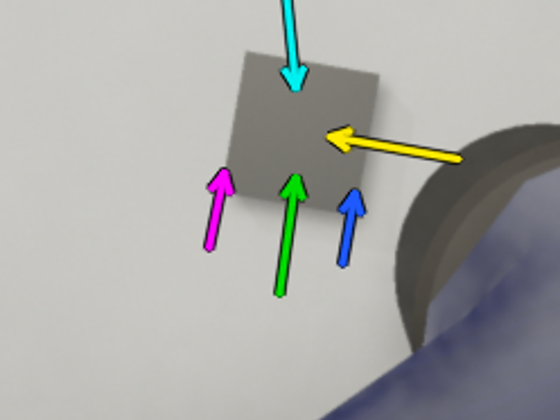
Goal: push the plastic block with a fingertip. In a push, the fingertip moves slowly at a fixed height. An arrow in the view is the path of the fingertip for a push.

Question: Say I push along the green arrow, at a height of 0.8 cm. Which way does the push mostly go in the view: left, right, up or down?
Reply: up

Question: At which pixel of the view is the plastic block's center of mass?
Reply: (301, 131)

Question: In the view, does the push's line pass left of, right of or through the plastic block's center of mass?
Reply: Through it

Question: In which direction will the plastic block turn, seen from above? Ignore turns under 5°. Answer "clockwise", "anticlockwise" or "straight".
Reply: straight
